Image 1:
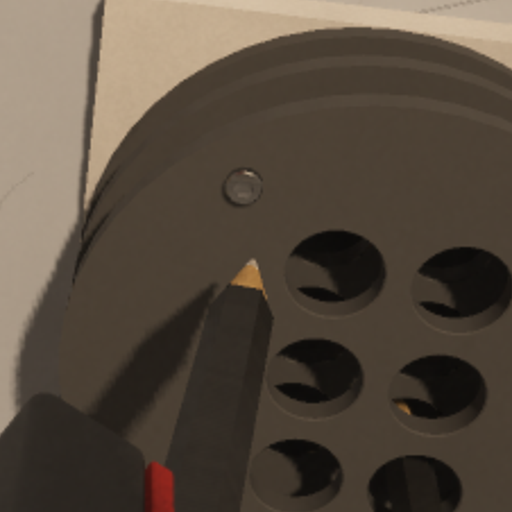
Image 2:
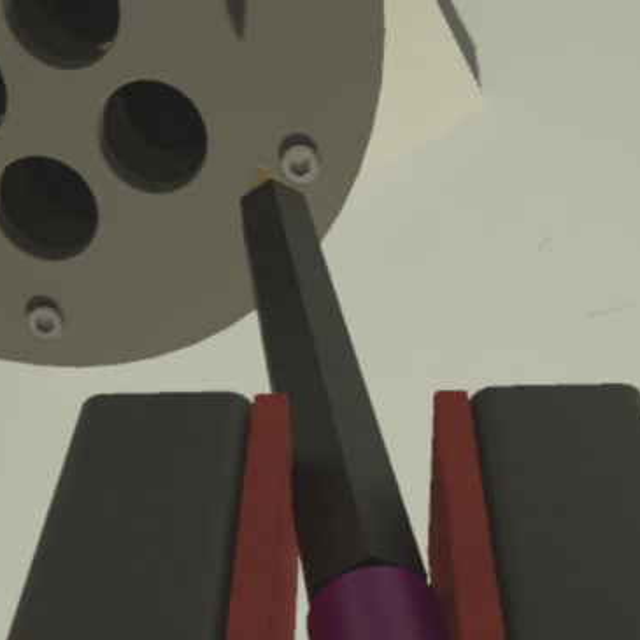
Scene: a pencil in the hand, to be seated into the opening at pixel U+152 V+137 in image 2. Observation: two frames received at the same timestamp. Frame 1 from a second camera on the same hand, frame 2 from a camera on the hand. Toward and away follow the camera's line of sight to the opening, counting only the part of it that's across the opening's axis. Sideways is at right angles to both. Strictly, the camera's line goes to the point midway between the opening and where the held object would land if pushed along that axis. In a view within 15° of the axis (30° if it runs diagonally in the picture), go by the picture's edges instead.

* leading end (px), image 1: (252, 261)
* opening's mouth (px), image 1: (334, 275)
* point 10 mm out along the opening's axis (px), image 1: (339, 312)
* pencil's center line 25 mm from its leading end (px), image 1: (232, 349)
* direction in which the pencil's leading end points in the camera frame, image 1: [0.18, -0.29, 0.94]
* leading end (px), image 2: (261, 168)
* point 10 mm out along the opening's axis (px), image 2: (139, 161)
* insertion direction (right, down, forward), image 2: [0.01, -0.59, 0.81]
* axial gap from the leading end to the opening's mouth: 12.8 mm
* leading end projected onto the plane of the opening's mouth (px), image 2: (268, 137)
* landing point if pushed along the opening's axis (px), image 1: (252, 215)
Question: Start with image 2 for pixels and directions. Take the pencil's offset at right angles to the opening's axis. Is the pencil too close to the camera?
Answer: Yes.
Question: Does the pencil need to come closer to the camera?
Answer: No.
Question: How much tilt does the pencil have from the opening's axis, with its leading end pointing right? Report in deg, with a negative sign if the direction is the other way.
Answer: -8.3
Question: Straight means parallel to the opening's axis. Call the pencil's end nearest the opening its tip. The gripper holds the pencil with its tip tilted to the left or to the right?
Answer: The tip is tilted to the left.
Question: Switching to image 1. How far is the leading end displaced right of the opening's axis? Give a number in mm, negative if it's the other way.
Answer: -11.0
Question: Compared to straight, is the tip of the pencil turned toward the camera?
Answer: No
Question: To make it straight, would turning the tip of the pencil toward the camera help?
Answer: Yes
